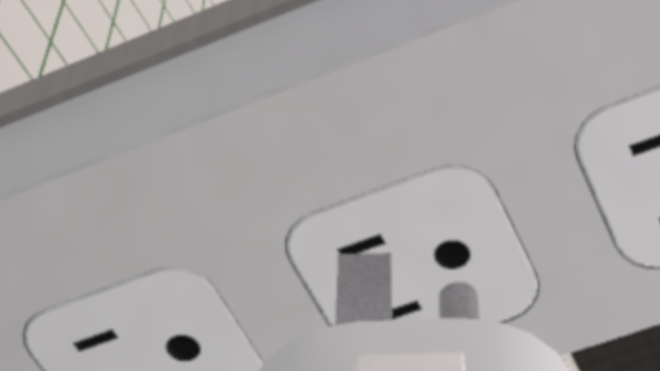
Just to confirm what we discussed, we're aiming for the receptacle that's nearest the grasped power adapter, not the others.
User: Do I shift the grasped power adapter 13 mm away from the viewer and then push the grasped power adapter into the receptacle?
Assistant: Not yet. Turn the grasped power adapter 22° anticlockwise, as seen from its back end. Then make that move, and push it straight in.
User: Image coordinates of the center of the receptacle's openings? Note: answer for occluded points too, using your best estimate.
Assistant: [413, 268]
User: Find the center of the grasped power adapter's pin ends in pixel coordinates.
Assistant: [409, 295]
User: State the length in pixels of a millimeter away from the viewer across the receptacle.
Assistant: 5.7
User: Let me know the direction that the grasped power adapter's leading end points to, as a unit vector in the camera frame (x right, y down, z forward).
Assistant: [-0.01, -0.60, 0.80]
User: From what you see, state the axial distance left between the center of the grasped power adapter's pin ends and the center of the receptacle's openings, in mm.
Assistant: 23 mm
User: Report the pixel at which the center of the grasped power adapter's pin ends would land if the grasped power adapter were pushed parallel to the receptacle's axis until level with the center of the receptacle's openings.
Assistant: [410, 189]
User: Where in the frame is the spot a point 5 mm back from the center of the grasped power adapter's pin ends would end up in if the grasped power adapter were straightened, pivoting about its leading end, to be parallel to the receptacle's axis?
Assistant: [409, 321]
